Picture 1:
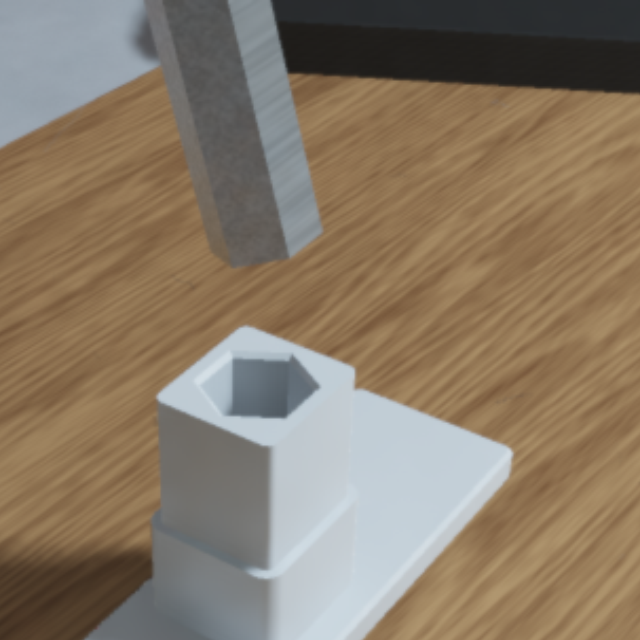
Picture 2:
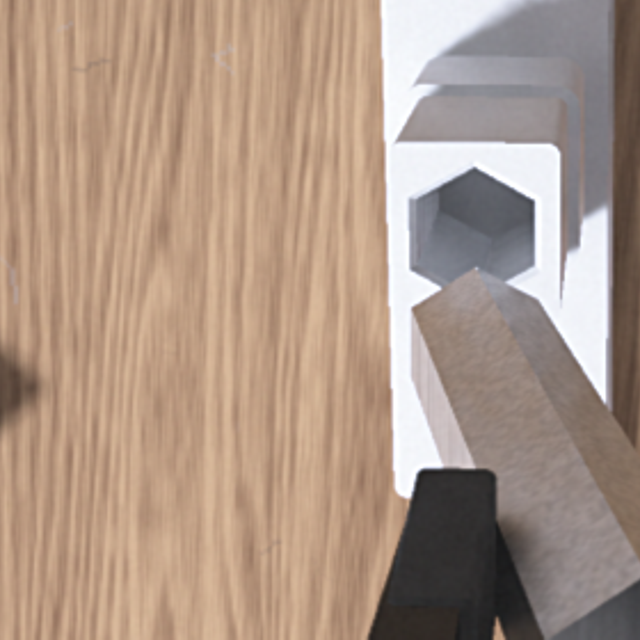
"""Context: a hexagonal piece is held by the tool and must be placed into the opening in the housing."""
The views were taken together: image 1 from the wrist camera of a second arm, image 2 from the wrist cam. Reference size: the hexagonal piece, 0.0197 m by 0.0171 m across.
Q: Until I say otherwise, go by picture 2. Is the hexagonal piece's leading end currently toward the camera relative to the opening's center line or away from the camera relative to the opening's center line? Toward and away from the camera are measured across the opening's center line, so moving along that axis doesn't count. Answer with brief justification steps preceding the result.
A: Picture 2: tip at (474, 338), opening at (475, 234)
Picture 1: tip at (266, 242), opening at (256, 383)
Let g be the gap along the axis, d the offset away from picture 2's camera, and s the offset to the right in picture 2
s ≈ 3.8 mm
In picture 2 it looks 13.1 mm out along the axis: 0.34 g + 0.94 d - 0.02 s = 13.1
In picture 1 it looks 24.0 mm out along the axis: 0.81 g + 0.38 d + 0.45 s = 24.0
Solving: g = 25.2 mm, d = 4.9 mm
Final answer: Away

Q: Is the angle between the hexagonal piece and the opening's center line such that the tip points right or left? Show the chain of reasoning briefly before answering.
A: Tip at (474, 338)
50 mm back along its center line: (560, 512)
If it were straight, that would be at (426, 528)
The difference has a component of 125.0 px right
At about 9.76 px/mm, that's 125.0 / 9.76 = 12.8 mm
Its rear end leans asin(12.8 / 50) = 15° that way, so its tip points left
Final answer: Left

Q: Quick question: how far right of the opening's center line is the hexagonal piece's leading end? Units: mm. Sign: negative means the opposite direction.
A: 3.8
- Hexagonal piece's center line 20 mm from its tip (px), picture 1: (238, 131)
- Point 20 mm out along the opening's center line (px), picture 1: (257, 287)
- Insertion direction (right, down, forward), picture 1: [0.00, 0.76, 0.65]
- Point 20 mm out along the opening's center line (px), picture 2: (460, 282)
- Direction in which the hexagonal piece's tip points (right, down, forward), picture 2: [-0.27, -0.21, 0.94]
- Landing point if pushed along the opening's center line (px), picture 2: (491, 272)
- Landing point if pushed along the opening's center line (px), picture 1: (264, 363)
